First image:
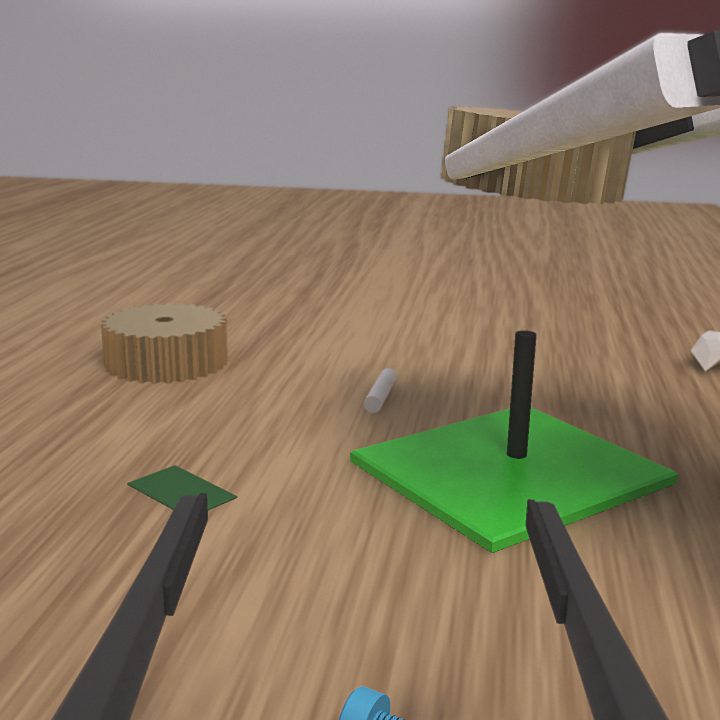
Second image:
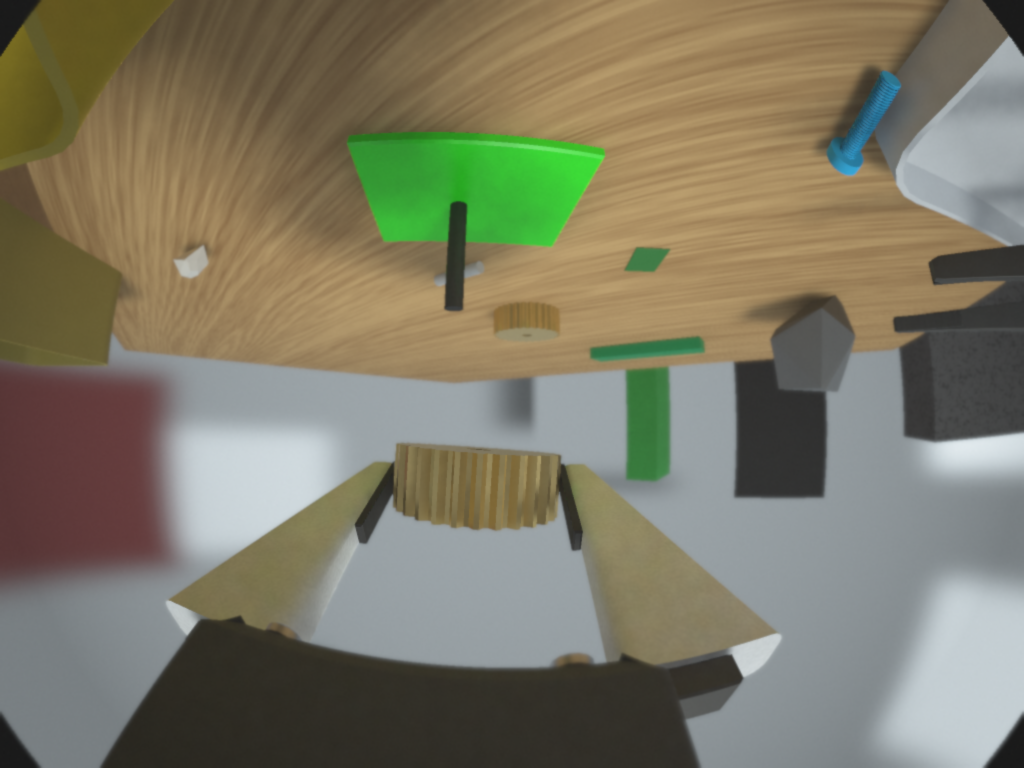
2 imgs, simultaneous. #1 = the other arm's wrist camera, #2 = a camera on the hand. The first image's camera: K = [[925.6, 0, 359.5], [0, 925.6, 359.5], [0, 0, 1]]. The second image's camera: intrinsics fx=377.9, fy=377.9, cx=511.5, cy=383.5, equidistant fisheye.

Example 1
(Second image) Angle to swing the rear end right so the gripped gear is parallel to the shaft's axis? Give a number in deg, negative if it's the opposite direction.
4
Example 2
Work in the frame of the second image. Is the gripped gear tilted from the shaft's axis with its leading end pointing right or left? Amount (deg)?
4° right
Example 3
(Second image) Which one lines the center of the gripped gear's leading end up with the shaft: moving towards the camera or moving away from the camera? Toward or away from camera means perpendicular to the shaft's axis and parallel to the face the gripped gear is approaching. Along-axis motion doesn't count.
Away
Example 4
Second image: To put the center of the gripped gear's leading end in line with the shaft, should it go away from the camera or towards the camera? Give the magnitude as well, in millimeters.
5.5 mm away
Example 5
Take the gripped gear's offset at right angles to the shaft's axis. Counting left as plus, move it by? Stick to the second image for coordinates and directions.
8.2 mm
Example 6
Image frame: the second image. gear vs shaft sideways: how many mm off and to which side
8.2 mm, right
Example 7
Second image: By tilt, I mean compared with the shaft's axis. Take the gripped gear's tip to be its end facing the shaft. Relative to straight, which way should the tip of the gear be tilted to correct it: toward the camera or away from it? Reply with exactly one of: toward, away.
toward
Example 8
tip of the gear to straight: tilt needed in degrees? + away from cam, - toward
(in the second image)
-3°
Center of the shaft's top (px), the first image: [525, 333]
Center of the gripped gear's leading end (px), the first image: [530, 187]
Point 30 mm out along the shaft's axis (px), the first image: [533, 232]
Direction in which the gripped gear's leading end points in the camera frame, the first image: [-0.10, 0.94, 0.32]
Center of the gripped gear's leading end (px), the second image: [478, 449]
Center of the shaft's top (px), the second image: [453, 309]
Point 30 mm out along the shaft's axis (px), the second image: [451, 402]
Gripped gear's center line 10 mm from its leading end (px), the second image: [476, 482]
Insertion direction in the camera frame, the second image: [0.00, -1.00, 0.09]
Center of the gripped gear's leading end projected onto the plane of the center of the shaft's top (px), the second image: [479, 304]
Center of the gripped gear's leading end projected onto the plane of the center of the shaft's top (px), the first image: [518, 342]
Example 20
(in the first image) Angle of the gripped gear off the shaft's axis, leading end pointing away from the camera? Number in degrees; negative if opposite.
-1
